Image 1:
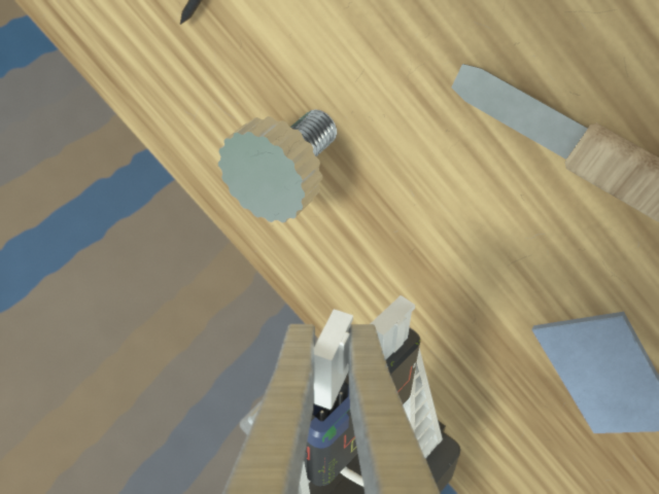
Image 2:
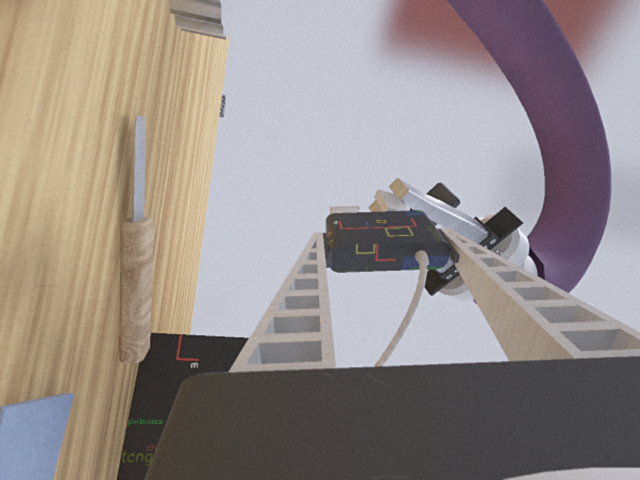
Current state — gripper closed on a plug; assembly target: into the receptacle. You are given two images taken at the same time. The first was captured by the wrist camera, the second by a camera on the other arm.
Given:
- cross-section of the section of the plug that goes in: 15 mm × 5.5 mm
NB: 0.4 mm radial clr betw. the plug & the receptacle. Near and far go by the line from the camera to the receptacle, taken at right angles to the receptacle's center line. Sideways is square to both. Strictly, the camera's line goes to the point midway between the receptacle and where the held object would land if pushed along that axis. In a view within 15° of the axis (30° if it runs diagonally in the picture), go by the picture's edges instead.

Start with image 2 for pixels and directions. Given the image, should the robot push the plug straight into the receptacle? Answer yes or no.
No. Twist the plug 20° clockwise, as seen from its tail end. Then push it straight in.

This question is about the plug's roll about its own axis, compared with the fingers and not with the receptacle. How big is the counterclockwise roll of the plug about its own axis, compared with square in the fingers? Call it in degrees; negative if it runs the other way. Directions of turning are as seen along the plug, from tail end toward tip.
-22
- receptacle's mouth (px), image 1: [331, 400]
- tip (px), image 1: [331, 386]
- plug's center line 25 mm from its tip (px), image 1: [332, 338]
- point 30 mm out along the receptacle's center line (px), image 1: [333, 344]
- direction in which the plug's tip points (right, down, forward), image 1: [-0.01, 0.70, 0.72]
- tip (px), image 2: [398, 215]
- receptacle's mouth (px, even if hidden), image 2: [401, 221]
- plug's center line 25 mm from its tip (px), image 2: [388, 198]
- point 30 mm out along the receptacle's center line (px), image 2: [389, 200]
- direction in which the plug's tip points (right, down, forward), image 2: [0.03, 0.48, -0.88]
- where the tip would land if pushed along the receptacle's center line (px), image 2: [401, 221]
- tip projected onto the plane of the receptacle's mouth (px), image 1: [331, 400]
